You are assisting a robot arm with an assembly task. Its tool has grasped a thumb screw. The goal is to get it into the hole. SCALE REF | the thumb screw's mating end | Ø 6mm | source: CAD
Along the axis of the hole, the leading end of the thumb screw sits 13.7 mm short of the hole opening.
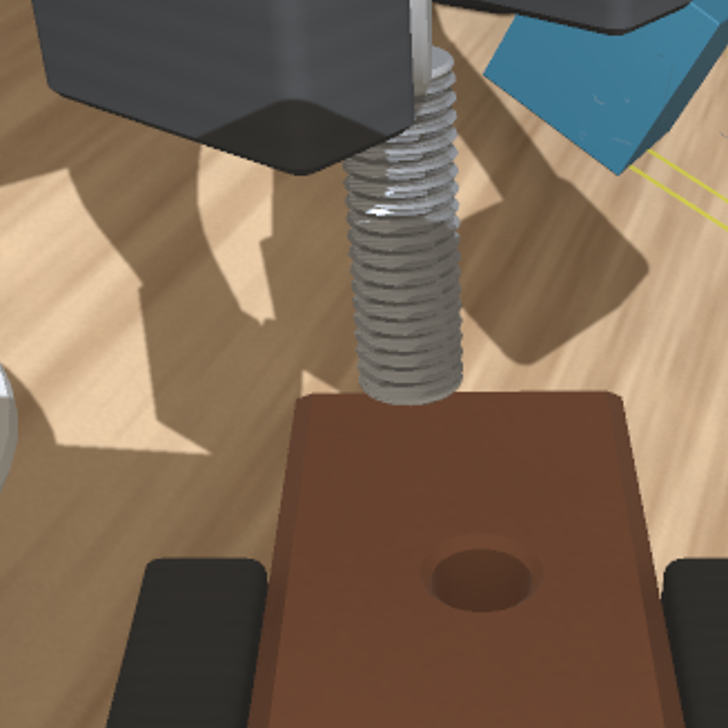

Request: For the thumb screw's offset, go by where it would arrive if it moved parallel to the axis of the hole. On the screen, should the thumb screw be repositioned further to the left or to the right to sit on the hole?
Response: It should be repositioned further to the right.
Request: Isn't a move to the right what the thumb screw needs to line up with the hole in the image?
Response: Yes
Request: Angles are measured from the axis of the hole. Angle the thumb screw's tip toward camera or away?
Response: away
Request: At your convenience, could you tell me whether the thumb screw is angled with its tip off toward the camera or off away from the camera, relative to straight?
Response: Toward
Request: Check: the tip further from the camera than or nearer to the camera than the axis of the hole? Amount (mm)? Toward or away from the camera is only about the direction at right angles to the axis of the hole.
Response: 0.0 mm
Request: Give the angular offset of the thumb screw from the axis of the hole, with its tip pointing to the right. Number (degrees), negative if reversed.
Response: 1
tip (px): (411, 381)
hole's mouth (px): (481, 571)
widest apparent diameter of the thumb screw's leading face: 104 px
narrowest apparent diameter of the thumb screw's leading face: 49 px
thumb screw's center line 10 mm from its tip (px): (402, 212)
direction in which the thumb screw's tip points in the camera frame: [0.02, 0.84, 0.54]
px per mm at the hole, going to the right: 16.3
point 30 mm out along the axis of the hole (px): (485, 99)
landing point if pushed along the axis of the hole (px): (416, 572)
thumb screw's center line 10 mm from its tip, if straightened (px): (406, 217)
